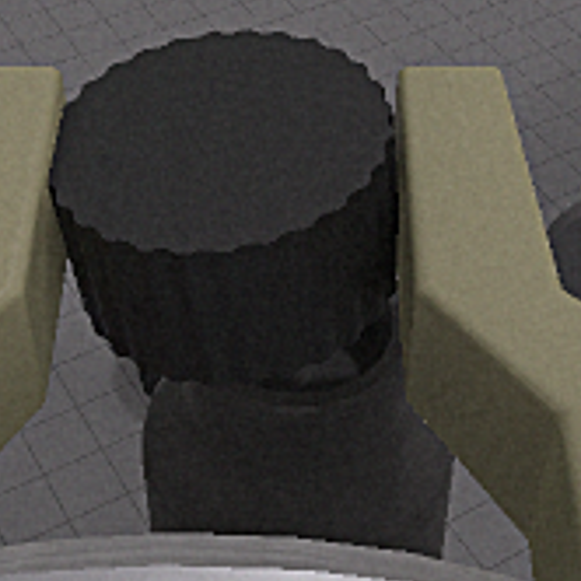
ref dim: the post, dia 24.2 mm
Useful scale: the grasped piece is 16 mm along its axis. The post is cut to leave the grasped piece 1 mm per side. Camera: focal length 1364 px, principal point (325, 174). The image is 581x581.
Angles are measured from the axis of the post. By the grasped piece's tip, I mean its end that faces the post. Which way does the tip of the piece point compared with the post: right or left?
Right

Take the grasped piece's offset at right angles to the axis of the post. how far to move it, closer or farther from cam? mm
farther, 3.5 mm

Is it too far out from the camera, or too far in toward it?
Too far in toward the camera, 3.5 mm.

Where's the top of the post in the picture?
(298, 318)

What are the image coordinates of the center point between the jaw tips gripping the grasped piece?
(232, 131)

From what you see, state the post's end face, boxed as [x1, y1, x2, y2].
[187, 241, 409, 406]

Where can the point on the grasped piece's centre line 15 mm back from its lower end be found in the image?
(219, 141)

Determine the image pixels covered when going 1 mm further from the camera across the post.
7.1

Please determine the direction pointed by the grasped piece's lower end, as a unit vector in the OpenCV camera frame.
[0.09, 0.75, 0.65]

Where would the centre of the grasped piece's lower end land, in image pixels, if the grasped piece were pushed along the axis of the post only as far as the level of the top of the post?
(245, 345)

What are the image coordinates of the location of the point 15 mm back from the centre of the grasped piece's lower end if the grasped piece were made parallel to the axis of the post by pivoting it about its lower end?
(237, 142)

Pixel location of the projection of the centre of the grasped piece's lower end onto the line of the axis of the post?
(298, 235)
